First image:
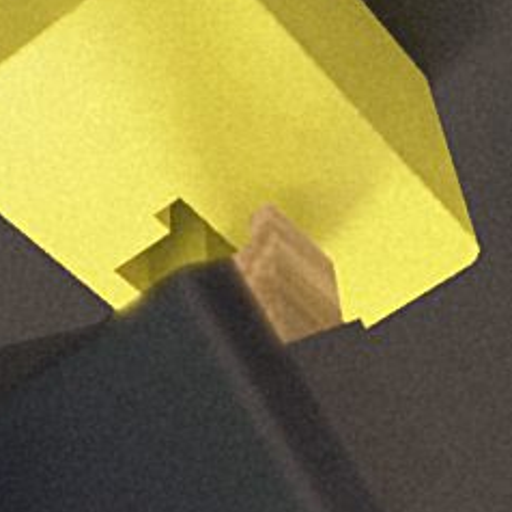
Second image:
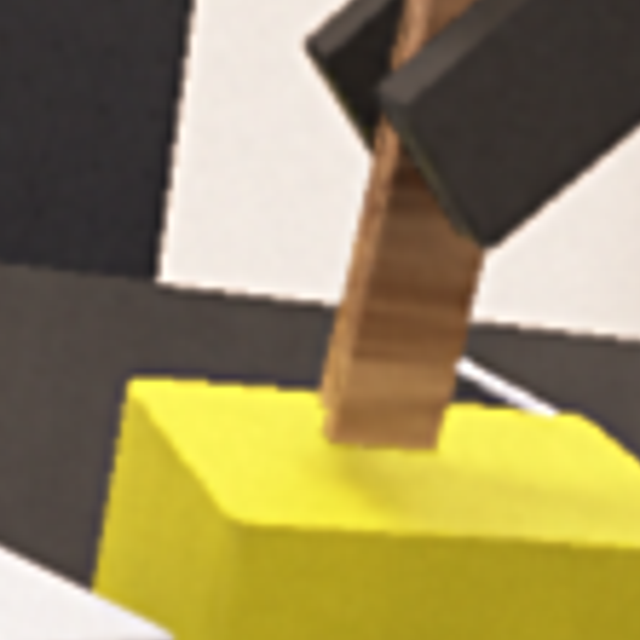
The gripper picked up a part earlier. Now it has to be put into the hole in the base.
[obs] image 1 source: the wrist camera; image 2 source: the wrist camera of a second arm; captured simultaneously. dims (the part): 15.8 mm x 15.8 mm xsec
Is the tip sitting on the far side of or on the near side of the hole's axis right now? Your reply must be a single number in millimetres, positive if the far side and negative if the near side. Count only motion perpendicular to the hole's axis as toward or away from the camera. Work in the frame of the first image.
-2.2

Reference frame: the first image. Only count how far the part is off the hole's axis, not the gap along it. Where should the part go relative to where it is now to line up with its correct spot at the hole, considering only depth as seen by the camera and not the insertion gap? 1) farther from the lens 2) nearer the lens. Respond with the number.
1
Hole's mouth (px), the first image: x=173, y=258
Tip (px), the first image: x=262, y=259
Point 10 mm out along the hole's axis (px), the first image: x=174, y=301
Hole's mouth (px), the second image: x=366, y=428
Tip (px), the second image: x=363, y=426
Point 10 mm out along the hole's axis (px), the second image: x=382, y=359
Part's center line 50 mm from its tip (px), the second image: x=453, y=37
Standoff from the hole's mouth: 4.4 mm
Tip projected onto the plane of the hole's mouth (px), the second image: x=355, y=456
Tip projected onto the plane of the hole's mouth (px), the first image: x=260, y=241

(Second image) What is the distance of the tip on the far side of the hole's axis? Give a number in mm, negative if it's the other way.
-13.8

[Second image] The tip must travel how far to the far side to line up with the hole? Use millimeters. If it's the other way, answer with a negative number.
13.8
